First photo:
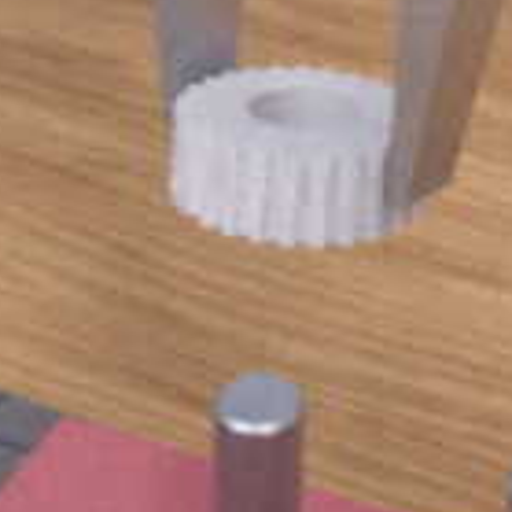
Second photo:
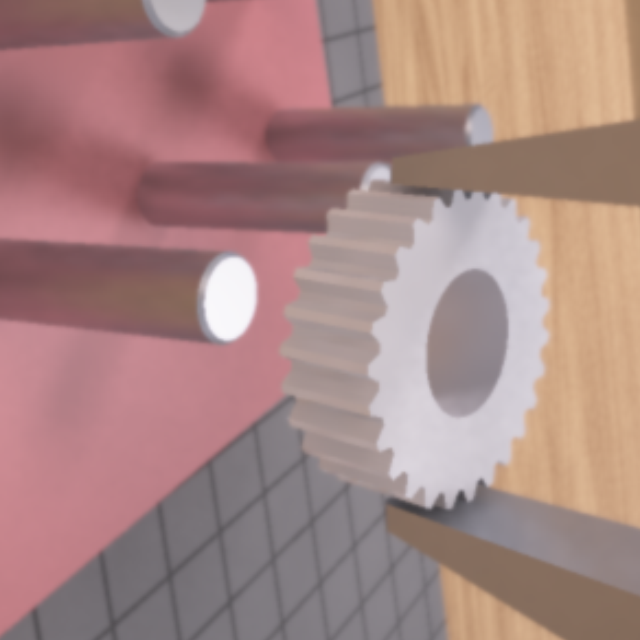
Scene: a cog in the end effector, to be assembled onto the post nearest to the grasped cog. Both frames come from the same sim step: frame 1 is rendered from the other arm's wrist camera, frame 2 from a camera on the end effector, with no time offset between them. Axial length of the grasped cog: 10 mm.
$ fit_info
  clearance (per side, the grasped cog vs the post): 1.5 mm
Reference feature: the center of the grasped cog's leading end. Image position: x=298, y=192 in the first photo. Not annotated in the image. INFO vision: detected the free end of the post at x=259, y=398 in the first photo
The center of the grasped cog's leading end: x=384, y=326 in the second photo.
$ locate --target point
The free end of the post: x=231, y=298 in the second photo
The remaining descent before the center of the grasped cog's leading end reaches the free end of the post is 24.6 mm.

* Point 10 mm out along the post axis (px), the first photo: x=261, y=326
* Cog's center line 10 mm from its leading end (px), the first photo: x=305, y=110
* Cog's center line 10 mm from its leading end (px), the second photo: x=467, y=342
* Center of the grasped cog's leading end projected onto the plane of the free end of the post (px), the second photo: x=194, y=308
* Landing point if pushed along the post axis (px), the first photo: x=294, y=369
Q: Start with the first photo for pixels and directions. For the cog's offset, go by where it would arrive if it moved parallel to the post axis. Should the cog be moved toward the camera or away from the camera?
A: toward the camera
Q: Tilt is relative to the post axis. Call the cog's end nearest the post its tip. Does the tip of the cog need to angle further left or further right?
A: Further right
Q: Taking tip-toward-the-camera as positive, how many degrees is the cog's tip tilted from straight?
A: 8 degrees
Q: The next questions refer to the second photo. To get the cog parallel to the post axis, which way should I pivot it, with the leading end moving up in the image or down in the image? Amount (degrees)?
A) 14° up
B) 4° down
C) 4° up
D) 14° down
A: B
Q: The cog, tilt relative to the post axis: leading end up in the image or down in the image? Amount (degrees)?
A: 4° up
